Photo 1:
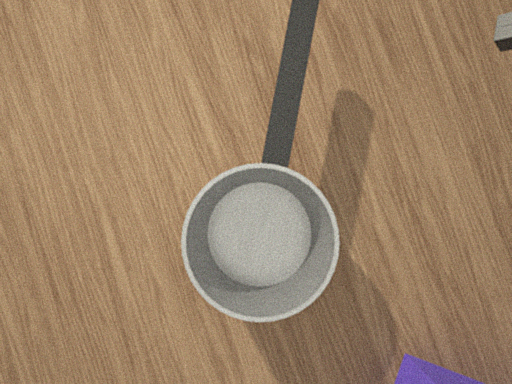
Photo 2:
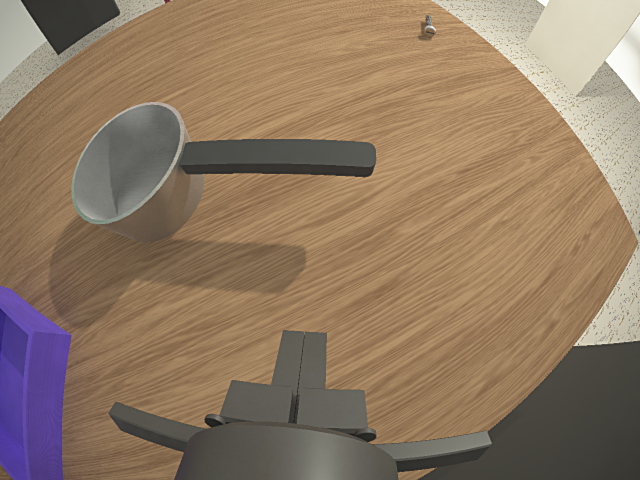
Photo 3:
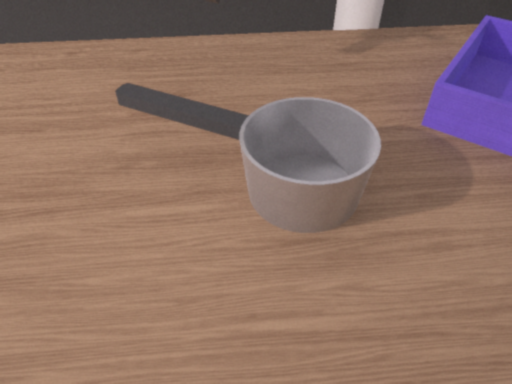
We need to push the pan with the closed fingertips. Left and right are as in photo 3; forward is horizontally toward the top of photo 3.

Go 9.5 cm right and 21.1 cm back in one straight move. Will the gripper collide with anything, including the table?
No
